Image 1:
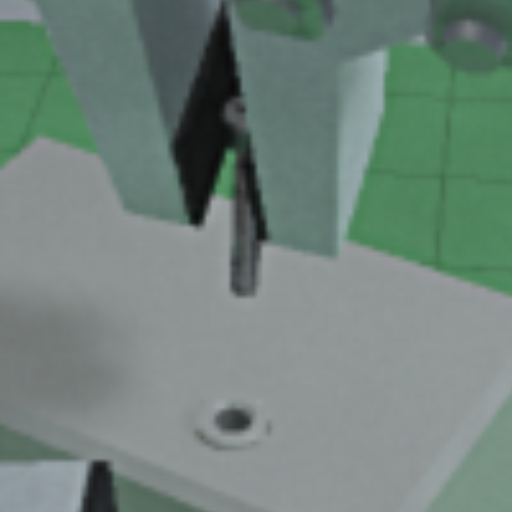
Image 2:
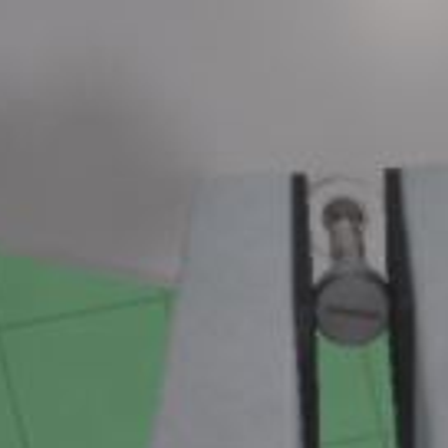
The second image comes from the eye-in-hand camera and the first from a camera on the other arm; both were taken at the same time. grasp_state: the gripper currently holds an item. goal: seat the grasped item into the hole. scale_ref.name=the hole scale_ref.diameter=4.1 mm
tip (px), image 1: (244, 288)
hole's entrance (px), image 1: (231, 416)
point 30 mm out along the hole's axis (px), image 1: (225, 193)
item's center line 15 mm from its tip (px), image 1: (248, 178)
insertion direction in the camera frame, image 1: [0.02, 0.78, 0.62]
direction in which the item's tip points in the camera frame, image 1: [-0.02, 0.73, 0.68]
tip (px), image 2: (346, 234)
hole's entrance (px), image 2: (341, 219)
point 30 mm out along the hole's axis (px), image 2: (321, 281)
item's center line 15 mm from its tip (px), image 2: (349, 280)
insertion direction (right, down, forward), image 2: [0.15, -0.04, 0.99]
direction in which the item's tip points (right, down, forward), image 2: [0.09, -0.10, 0.99]
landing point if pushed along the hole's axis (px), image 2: (354, 204)
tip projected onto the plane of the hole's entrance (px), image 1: (247, 410)
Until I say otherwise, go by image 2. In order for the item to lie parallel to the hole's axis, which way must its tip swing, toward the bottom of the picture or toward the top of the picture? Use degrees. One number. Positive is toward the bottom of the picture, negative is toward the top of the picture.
+4
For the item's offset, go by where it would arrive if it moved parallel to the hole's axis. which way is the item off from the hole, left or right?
right
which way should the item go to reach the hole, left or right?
left
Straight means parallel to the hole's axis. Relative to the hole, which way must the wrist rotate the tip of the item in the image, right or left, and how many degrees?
Right, 4 degrees
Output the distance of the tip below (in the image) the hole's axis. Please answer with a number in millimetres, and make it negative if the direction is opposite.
-1.5
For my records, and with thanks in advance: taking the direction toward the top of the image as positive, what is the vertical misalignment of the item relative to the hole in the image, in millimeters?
+1.5 mm
